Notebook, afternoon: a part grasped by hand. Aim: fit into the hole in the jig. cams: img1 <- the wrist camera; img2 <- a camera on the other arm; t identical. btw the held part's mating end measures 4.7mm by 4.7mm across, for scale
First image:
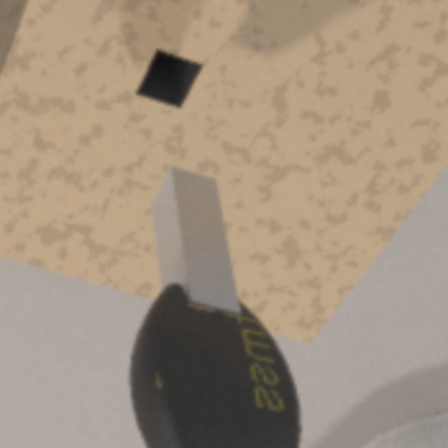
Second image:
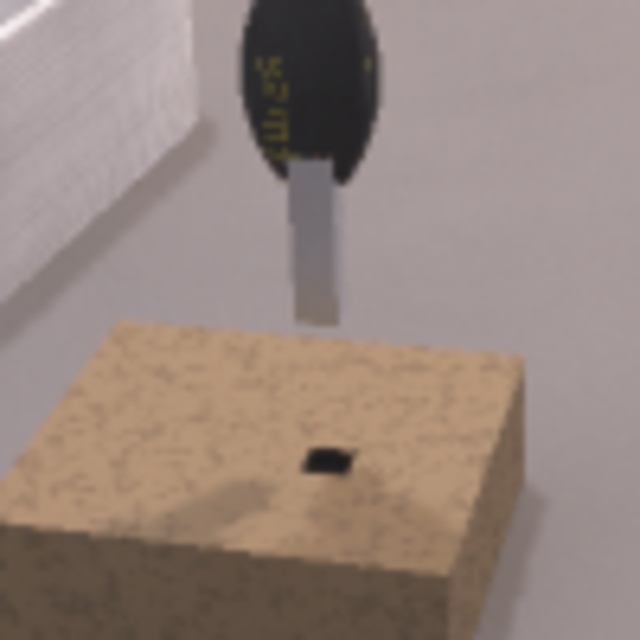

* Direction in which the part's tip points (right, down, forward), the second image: [0.07, 0.90, 0.43]
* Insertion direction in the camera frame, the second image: [0.06, 0.89, 0.45]
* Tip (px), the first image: (182, 190)
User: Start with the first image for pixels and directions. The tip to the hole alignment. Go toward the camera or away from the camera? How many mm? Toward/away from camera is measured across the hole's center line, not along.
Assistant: Toward, 1.6 mm
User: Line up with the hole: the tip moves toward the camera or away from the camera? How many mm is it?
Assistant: Toward, 1.6 mm
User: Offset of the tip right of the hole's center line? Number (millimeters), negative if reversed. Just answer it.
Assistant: -0.4
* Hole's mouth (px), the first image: (169, 79)
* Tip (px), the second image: (321, 315)
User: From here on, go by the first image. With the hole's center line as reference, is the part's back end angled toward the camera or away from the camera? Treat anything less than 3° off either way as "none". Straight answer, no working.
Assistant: none
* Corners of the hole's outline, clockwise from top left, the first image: (156, 48), (203, 64), (180, 109), (135, 93)
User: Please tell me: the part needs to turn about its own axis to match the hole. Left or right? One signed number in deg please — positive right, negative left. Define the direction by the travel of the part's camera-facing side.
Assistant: 1.7
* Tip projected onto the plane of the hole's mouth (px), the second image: (327, 453)
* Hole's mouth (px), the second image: (328, 461)
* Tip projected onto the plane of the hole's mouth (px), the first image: (167, 93)
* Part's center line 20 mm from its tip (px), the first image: (205, 336)
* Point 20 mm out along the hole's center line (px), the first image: (187, 195)
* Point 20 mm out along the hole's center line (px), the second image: (322, 297)
